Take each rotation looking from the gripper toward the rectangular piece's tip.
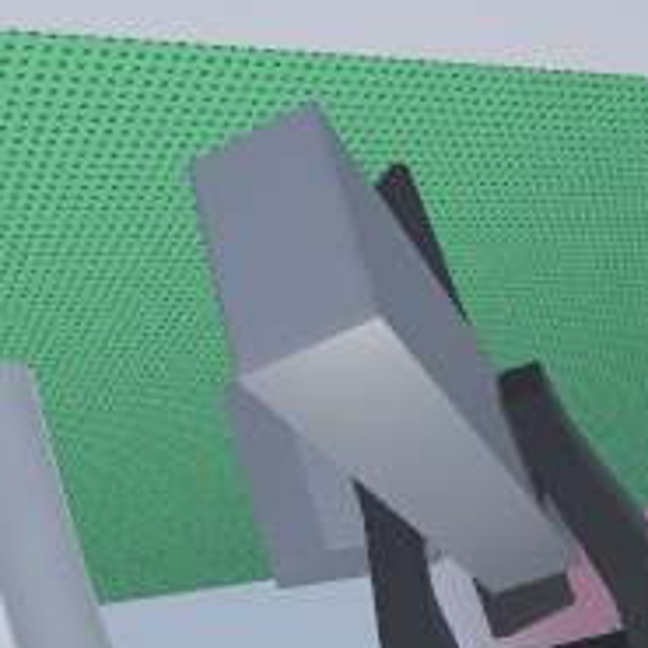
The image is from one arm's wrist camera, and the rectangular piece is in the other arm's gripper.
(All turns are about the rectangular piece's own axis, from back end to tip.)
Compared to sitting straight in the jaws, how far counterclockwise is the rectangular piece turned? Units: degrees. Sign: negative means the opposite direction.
-4
